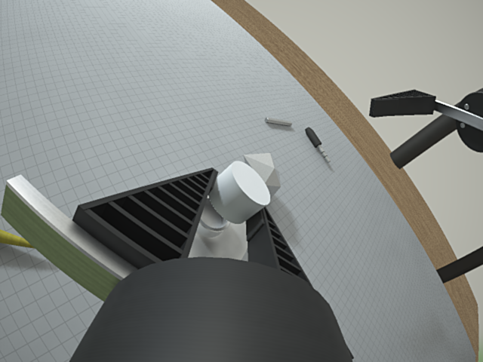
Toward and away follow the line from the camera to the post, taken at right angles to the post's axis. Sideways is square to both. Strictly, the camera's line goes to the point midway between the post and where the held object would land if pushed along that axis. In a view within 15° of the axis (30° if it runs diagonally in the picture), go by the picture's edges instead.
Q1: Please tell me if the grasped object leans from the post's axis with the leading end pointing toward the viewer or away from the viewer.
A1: Toward
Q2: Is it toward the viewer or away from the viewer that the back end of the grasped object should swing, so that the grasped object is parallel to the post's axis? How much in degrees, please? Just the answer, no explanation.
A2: 17 deg toward
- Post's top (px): [213, 212]
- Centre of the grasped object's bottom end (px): [227, 202]
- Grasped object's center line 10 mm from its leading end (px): [239, 192]
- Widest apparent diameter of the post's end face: 39 px
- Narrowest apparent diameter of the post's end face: 31 px
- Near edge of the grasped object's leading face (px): [217, 212]
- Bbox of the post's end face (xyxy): [195, 195, 230, 231]
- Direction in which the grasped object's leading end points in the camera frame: [-0.68, 0.59, 0.43]
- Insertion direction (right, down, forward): [-0.52, 0.52, 0.67]
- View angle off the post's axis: 38 deg
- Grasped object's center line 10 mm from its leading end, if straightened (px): [236, 193]
